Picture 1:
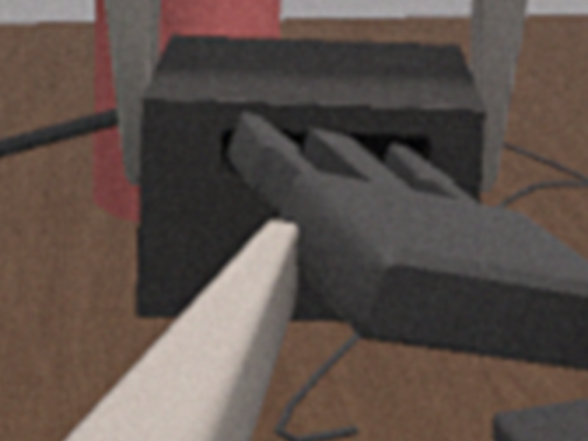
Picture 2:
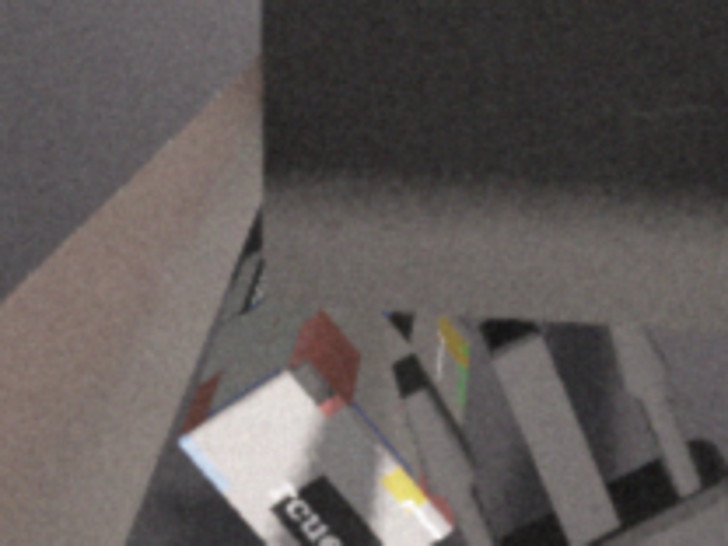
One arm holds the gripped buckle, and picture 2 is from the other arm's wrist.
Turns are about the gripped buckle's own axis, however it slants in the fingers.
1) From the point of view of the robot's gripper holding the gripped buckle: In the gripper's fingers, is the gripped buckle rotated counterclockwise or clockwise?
Clockwise
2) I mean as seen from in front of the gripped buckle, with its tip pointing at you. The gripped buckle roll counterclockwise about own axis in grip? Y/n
Yes
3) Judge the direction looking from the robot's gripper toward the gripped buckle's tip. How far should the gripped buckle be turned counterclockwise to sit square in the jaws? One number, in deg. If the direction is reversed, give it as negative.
+17
